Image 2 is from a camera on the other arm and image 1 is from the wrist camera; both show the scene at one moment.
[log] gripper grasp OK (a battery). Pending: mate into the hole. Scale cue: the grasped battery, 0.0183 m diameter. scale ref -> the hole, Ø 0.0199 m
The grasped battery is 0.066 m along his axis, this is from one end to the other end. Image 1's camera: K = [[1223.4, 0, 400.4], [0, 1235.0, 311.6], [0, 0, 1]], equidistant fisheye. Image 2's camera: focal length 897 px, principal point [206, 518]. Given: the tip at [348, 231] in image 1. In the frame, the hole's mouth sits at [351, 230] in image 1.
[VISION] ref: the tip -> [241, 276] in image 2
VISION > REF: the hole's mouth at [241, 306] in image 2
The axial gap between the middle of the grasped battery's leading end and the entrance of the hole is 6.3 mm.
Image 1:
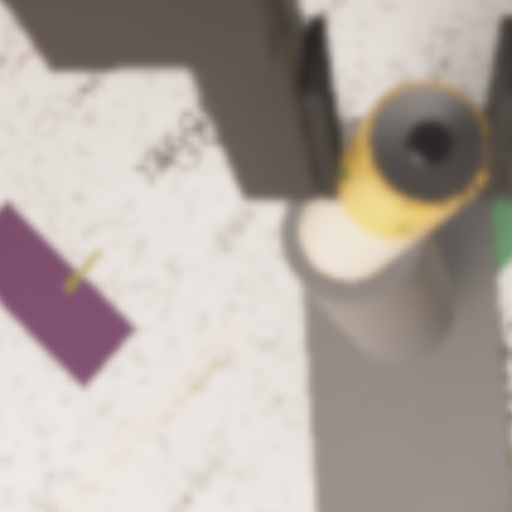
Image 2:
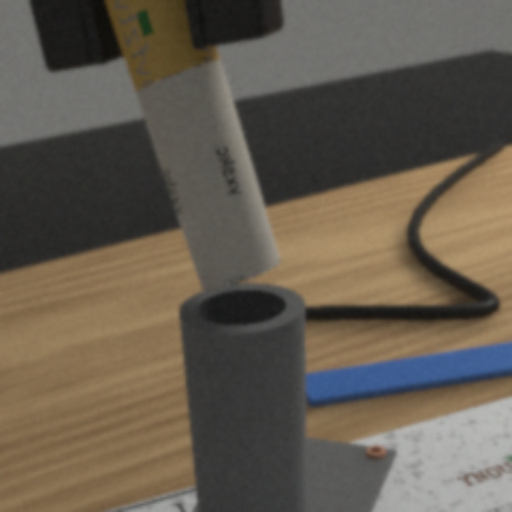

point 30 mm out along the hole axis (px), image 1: [322, 182]
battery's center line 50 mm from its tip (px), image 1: [404, 169]
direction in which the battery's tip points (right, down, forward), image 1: [-0.21, 0.12, 0.97]
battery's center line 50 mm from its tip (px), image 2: [164, 33]
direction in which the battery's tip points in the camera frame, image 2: [0.32, 0.87, 0.36]
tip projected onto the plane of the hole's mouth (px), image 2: [243, 303]
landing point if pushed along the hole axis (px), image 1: [354, 239]
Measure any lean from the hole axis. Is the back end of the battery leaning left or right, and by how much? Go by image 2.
Left, 15°
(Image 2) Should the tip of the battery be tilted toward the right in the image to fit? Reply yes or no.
no
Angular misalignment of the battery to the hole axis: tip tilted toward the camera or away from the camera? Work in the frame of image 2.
toward
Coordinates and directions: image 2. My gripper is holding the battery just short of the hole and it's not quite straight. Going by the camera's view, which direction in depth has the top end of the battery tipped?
Away from the camera
